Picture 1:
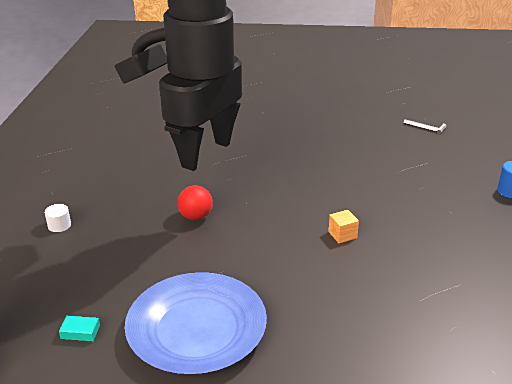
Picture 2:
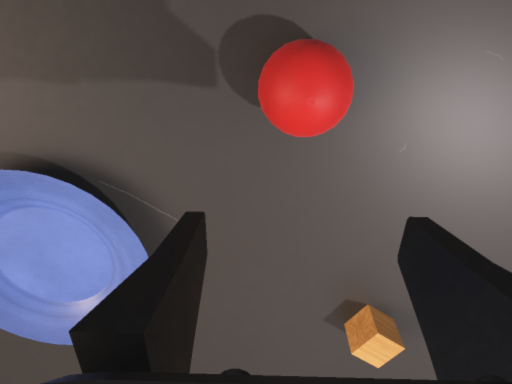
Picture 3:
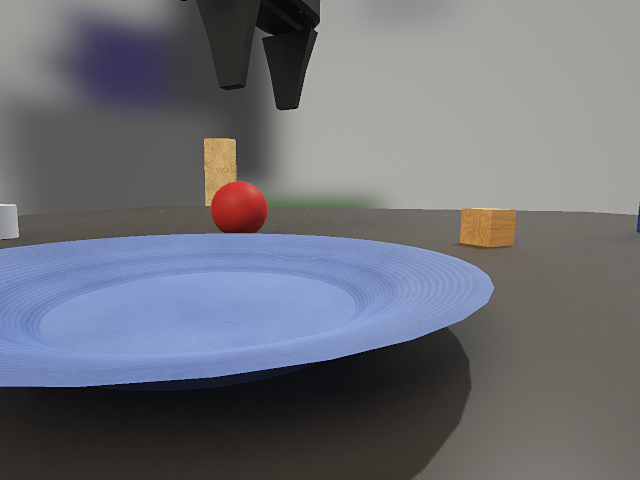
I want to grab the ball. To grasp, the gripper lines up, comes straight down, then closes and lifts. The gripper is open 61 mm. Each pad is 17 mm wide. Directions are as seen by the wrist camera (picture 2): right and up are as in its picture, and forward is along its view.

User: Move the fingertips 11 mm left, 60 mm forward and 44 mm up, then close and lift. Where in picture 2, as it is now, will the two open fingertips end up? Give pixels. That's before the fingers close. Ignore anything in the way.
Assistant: [201, 127] and [328, 130]

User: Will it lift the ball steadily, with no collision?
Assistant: No

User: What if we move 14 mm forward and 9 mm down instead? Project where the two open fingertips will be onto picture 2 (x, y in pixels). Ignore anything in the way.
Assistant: [211, 255] and [385, 259]

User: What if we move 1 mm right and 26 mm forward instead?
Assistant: [218, 225] and [377, 229]

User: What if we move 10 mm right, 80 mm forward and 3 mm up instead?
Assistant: [245, 209] and [359, 212]

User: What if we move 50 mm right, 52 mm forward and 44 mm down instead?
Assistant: [330, 316] and [464, 320]
